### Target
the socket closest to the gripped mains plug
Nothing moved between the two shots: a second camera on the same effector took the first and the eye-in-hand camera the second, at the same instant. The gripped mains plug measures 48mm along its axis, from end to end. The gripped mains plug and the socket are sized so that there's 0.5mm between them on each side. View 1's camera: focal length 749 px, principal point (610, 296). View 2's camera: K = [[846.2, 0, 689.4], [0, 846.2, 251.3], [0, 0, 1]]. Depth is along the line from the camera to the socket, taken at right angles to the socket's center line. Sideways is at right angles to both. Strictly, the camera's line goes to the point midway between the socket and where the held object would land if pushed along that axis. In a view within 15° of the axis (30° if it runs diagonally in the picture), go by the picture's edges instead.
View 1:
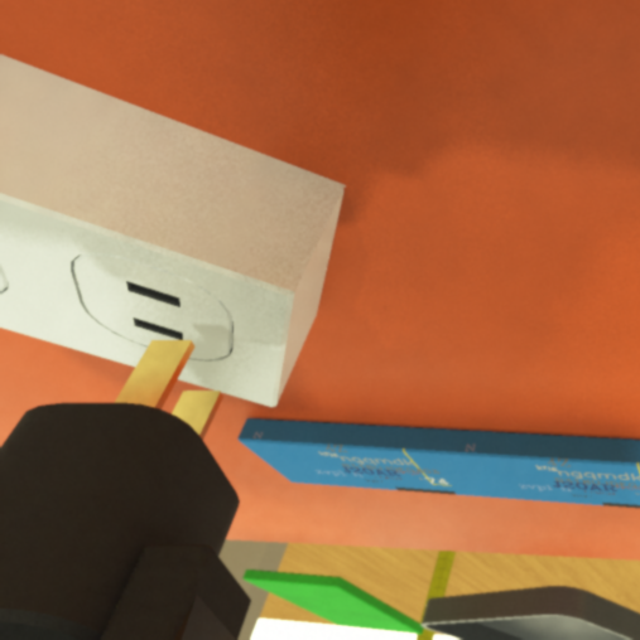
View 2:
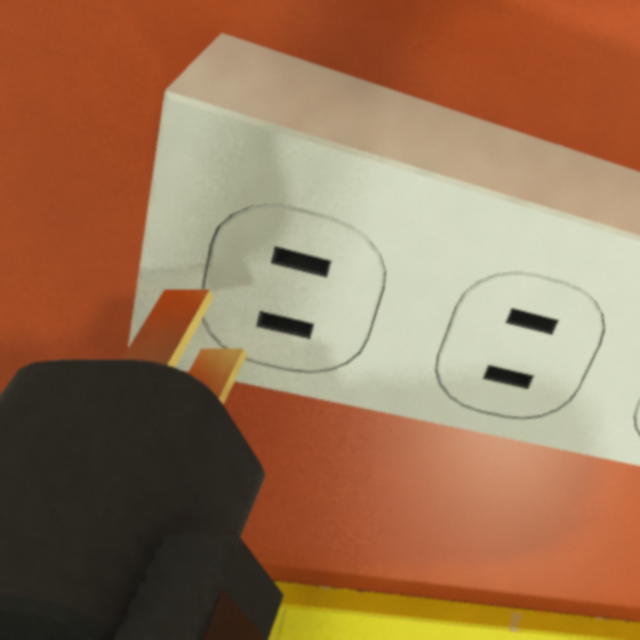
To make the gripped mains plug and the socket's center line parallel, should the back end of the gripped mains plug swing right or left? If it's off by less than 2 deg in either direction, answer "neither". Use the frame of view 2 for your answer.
neither
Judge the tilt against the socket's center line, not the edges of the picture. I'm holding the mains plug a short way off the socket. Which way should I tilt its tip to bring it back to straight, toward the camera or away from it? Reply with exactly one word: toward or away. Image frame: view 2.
away
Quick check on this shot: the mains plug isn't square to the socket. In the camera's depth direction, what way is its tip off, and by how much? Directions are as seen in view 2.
Toward the camera, 13°
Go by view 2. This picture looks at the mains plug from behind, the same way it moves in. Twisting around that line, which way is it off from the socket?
Counterclockwise.
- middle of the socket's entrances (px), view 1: (156, 312)
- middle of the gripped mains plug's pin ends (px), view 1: (190, 367)
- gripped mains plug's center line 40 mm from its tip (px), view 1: (62, 608)
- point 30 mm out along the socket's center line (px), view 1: (57, 479)
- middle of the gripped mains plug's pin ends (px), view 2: (208, 321)
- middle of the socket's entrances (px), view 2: (293, 294)
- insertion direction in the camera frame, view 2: [-0.14, -0.54, 0.83]
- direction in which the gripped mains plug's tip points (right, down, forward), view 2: [0.00, -0.69, 0.72]
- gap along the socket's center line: 8 mm
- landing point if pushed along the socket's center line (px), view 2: (226, 287)
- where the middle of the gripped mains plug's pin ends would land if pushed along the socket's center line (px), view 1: (212, 325)
